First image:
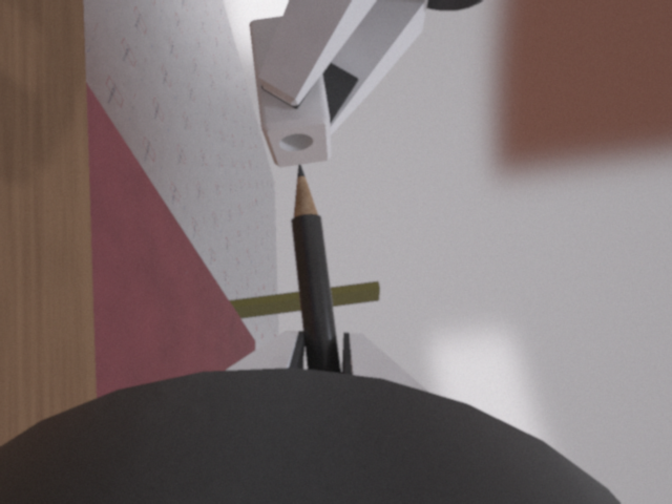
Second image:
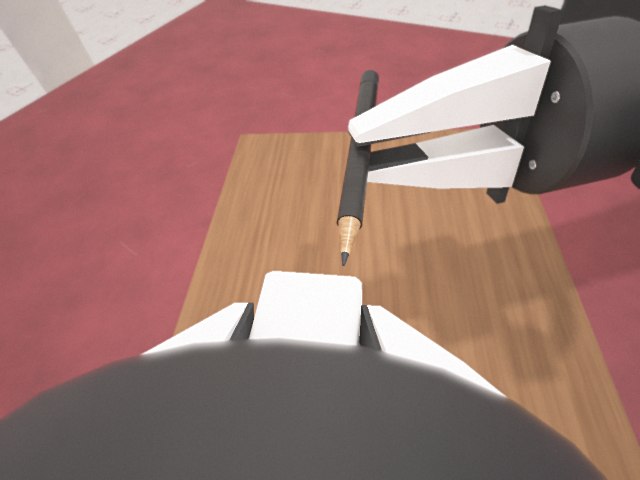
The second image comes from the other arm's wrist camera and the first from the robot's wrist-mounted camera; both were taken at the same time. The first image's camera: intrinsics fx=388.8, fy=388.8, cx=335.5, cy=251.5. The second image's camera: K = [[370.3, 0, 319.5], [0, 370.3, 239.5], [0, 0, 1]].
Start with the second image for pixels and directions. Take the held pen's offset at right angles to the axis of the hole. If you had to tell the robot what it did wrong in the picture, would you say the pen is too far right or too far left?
I'd say it's too far right.

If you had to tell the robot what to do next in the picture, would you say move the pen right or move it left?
I'd say move it left.

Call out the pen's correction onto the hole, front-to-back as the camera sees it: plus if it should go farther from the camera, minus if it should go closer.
+0.9 mm

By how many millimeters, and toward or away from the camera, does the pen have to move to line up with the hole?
0.9 mm away from the camera.
